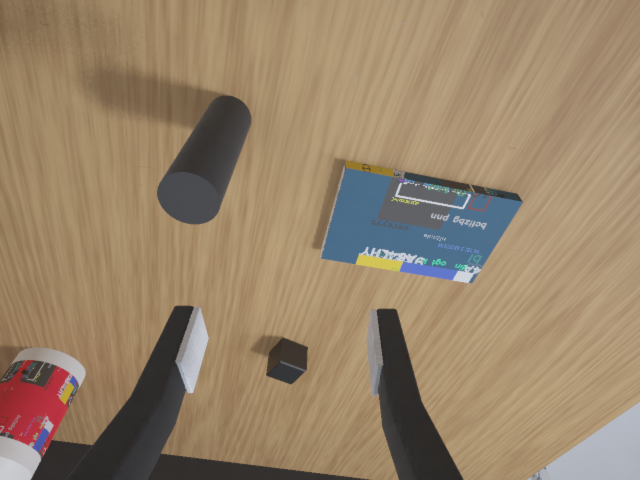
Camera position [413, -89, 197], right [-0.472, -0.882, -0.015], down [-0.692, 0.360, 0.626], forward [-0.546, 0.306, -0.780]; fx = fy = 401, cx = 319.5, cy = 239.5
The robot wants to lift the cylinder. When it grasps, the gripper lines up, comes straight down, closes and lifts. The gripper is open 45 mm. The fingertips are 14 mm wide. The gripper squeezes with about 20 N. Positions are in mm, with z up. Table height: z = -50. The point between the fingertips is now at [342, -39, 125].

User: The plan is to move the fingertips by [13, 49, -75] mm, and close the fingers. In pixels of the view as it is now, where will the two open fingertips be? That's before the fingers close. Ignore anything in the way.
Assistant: [138, 204] and [240, 205]

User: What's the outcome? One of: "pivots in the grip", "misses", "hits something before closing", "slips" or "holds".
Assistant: misses
